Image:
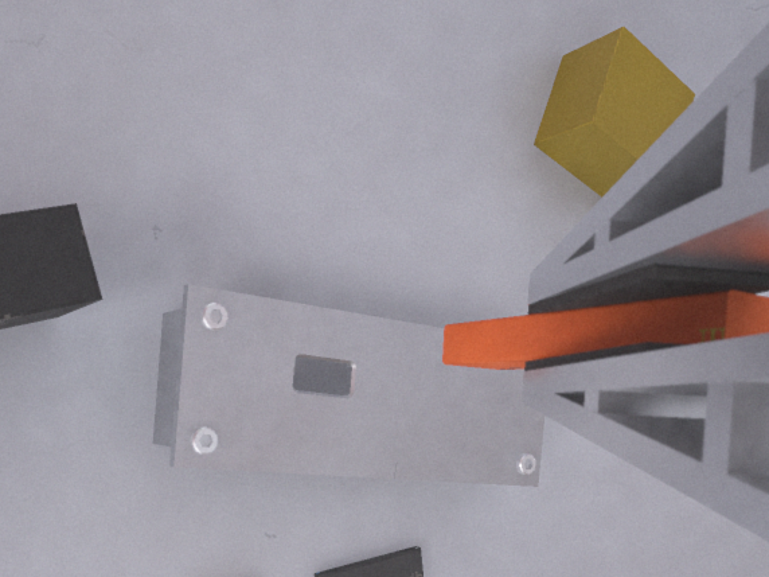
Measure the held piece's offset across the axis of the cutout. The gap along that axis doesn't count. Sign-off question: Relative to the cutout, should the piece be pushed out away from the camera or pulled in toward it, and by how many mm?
In toward the camera, 3.8 mm
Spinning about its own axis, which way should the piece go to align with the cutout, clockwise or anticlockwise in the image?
It should go clockwise.
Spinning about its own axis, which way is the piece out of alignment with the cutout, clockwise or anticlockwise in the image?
It's out anticlockwise.
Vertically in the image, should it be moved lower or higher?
Lower
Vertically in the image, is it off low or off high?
High
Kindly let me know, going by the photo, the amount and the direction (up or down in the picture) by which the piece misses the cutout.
Up, 3.7 mm
